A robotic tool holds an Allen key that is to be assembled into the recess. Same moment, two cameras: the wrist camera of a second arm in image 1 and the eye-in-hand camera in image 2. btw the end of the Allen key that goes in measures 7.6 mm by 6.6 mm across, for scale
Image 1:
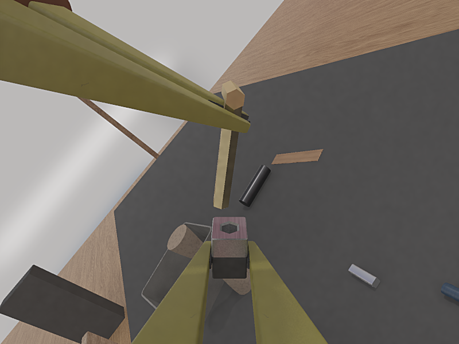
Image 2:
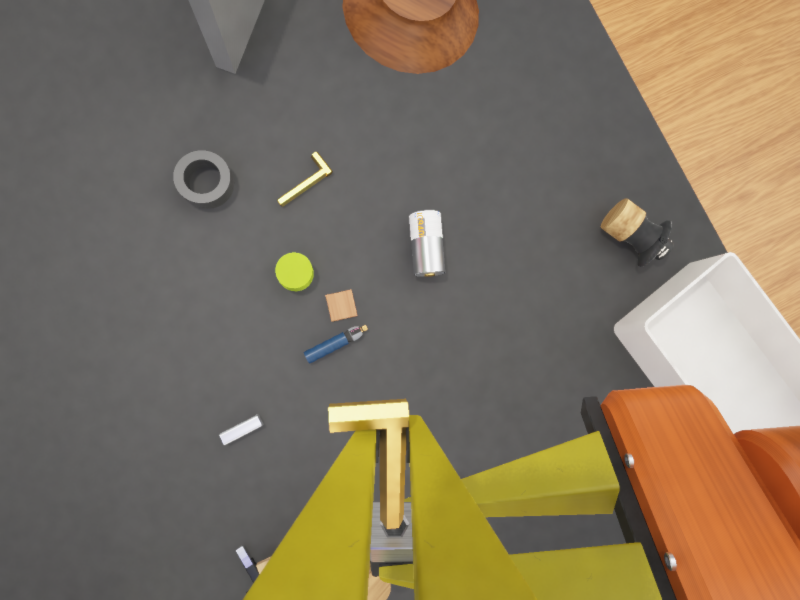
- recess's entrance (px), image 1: (229, 227)
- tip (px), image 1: (220, 205)
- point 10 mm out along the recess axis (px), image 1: (229, 208)
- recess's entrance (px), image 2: (394, 524)
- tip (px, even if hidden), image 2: (391, 519)
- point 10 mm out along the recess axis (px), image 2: (394, 509)
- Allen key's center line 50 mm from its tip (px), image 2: (393, 408)
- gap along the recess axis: 11 mm
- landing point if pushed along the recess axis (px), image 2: (392, 535)
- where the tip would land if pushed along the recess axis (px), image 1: (220, 226)
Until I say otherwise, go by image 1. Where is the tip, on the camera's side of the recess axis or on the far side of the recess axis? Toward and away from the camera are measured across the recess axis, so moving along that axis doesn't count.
far side
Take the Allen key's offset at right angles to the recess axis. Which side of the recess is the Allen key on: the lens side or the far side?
the far side
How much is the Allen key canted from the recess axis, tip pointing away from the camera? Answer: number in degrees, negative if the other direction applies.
1.8
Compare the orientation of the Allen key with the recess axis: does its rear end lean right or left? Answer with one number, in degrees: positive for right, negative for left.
6.8
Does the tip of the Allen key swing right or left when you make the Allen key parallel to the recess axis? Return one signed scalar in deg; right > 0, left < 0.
6.8
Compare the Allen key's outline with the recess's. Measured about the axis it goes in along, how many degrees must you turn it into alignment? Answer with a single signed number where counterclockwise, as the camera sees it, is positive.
-6.1 degrees
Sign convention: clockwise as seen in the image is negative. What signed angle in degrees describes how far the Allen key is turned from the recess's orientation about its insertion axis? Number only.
6.1
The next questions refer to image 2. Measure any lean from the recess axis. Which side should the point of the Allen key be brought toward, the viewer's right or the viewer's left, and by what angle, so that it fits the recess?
The viewer's right, 2.0°
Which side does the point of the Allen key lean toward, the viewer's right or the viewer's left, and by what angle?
The viewer's left, 2.0°
